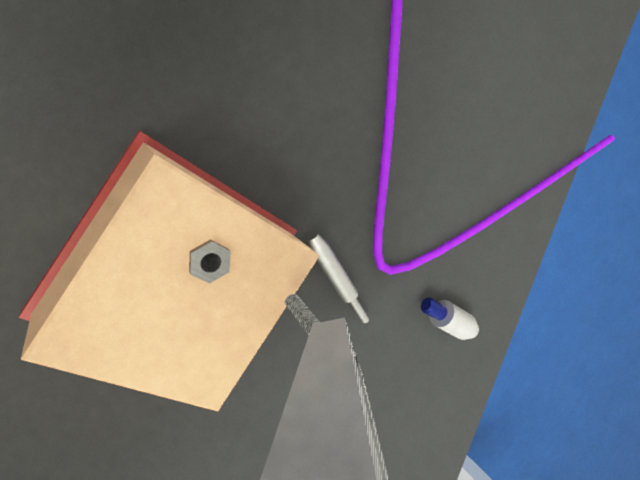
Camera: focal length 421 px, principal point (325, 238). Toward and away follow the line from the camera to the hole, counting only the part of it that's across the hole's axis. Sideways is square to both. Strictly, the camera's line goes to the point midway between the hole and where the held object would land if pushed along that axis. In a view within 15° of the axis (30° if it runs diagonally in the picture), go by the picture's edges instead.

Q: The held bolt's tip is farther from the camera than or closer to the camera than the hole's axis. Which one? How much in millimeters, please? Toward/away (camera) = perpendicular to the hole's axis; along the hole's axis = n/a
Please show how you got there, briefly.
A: Leading end at (291, 300), hole at (210, 262)
Gap along the axis ≈ 5.5 mm
Pushed straight in, it lands at (284, 293)
Its miss has a component of 69.7 px farther from the camera
Scale that way ≈ 2.78 px/mm
Offset = 69.7 / 2.78 = 25.1 mm
=> Farther, 25.1 mm
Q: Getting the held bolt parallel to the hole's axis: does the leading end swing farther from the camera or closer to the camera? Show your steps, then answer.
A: If it were straight, the held bolt would be seen about 36° from end-on
It's seen about 41° from end-on
Its rear end leans 41 - 36 = 5° farther from the camera, so its leading end points closer to the camera
=> Farther
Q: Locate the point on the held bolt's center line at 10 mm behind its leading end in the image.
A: (305, 317)
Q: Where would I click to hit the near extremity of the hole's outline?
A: (204, 255)
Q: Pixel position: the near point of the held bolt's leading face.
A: (287, 295)
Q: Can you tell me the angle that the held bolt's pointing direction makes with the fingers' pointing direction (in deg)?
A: 29°
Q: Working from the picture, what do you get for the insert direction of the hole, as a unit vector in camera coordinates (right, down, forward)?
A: [-0.47, -0.31, 0.83]
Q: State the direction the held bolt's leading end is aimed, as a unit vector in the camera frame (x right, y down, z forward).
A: [-0.48, -0.40, 0.78]
